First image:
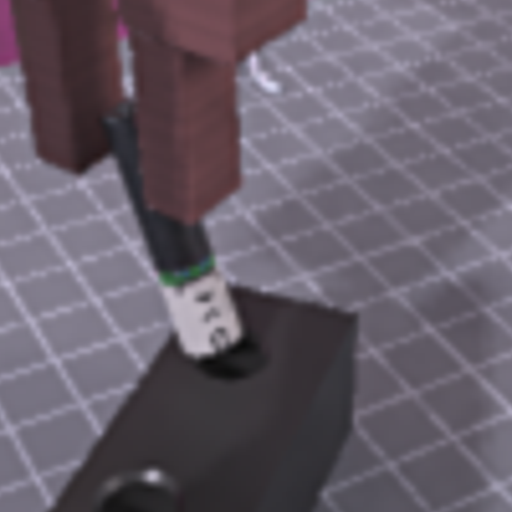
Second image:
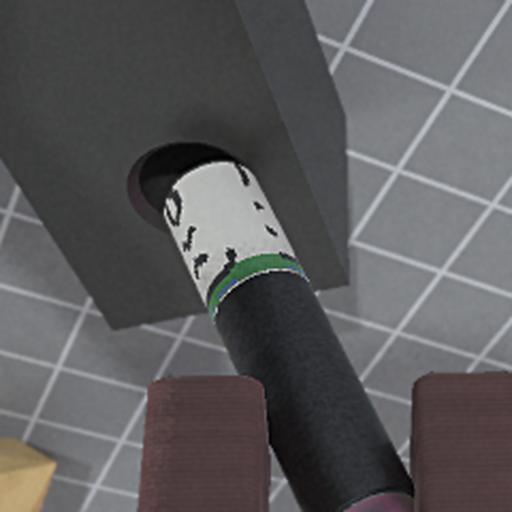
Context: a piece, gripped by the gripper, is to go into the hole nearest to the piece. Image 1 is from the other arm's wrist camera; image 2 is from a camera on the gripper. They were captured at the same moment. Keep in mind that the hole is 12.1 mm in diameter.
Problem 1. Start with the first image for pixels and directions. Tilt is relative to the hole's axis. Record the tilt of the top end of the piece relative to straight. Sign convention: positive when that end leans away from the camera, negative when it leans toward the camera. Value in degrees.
15°
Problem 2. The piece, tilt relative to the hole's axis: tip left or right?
Right
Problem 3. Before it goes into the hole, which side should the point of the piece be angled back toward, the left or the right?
It should be angled back toward the left.
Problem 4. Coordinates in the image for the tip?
[212, 341]
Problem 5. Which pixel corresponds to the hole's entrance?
[231, 353]
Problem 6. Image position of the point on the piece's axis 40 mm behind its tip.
[137, 130]
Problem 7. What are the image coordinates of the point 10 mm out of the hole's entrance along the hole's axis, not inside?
[229, 310]
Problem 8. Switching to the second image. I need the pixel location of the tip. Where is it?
[210, 198]
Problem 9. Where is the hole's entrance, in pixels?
[194, 192]
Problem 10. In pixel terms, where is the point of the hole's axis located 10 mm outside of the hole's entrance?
[189, 259]
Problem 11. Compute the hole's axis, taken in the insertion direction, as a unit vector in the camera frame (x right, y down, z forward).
[-0.05, -0.83, 0.56]
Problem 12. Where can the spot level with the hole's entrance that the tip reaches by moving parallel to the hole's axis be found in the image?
[212, 175]
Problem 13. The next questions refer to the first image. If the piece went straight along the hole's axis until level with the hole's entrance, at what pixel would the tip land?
[213, 356]
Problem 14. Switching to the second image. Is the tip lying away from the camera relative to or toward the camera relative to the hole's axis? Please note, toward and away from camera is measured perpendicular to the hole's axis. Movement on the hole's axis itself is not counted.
Toward
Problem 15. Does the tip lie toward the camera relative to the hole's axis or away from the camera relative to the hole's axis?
Toward
